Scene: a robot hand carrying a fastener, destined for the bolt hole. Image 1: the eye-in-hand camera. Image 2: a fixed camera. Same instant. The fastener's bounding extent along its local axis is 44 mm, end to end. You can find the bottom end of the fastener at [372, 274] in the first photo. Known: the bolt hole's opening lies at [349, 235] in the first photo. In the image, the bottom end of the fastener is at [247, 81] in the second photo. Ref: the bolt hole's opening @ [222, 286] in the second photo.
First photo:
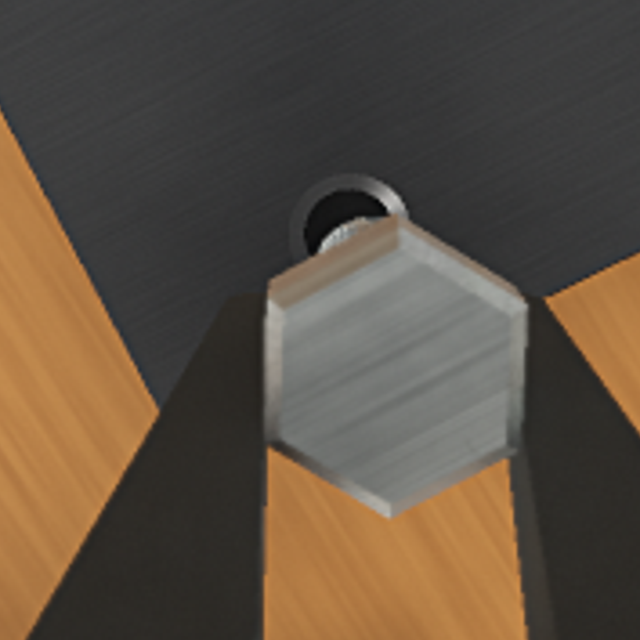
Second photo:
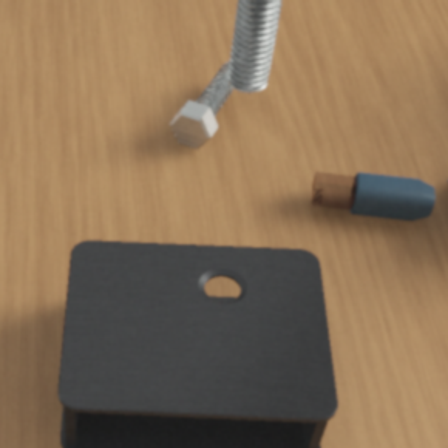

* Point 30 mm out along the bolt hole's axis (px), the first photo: [354, 268]
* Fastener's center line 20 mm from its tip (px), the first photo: [381, 312]
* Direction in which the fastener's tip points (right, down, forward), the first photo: [0.00, -0.21, 0.98]
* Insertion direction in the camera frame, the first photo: [0.00, -0.21, 0.98]
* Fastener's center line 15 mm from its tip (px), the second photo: [255, 25]
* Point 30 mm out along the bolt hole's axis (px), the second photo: [234, 215]
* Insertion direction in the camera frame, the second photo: [-0.01, 0.60, 0.80]
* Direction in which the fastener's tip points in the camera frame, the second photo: [-0.01, 0.60, 0.80]
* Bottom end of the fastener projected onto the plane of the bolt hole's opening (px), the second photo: [213, 298]
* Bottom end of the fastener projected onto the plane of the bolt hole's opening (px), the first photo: [353, 184]
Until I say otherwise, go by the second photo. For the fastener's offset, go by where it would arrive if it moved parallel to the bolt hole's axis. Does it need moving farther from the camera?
Yes.
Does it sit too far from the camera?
No.
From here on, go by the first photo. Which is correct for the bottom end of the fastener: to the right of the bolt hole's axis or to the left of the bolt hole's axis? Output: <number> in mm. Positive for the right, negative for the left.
+0.5
